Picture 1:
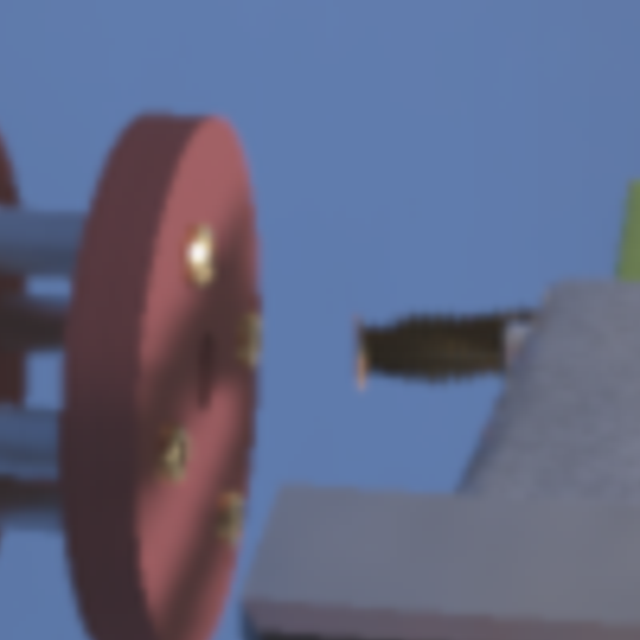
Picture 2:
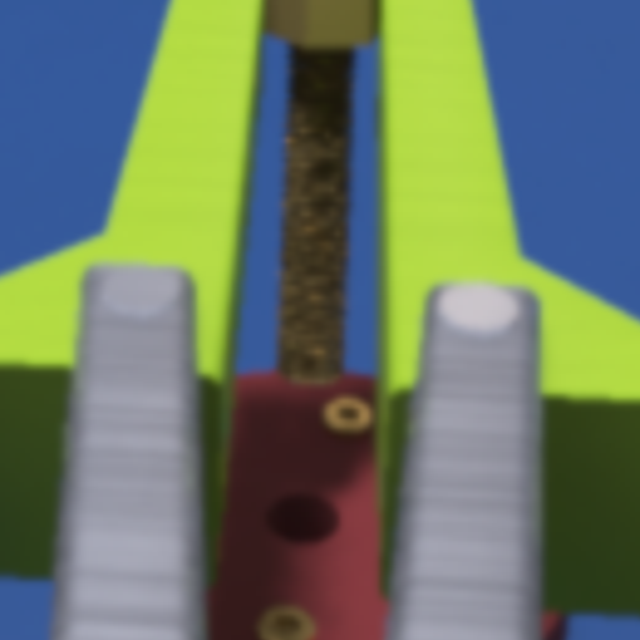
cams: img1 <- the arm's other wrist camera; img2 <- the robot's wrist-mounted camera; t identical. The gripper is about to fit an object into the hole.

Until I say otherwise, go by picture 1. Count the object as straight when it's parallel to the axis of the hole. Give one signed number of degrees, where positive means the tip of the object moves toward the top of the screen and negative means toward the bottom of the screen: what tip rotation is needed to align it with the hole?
6
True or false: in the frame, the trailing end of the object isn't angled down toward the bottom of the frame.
True
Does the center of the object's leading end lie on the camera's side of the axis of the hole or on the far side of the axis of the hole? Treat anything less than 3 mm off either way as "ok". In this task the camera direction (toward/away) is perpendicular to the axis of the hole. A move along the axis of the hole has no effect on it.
Far side
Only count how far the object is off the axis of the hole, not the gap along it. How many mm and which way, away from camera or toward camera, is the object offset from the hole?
4 mm away from the camera.
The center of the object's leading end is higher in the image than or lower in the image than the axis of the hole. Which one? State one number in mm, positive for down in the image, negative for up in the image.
-2
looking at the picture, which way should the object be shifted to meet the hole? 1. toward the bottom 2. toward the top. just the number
1
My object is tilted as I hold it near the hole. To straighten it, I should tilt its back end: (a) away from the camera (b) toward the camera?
b
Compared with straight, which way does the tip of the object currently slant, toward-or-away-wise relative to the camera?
Toward the camera
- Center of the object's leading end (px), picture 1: (356, 351)
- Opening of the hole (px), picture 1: (206, 372)
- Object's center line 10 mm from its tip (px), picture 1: (486, 345)
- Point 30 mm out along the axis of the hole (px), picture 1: (604, 397)
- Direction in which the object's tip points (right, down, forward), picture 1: [-0.99, 0.03, -0.16]
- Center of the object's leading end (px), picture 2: (309, 370)
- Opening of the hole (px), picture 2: (303, 518)
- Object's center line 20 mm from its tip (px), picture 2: (318, 136)
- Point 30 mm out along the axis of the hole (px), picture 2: (317, 198)
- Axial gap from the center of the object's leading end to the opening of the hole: 11 mm
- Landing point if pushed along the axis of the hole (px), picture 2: (305, 478)
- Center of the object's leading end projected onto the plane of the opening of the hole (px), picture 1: (220, 342)
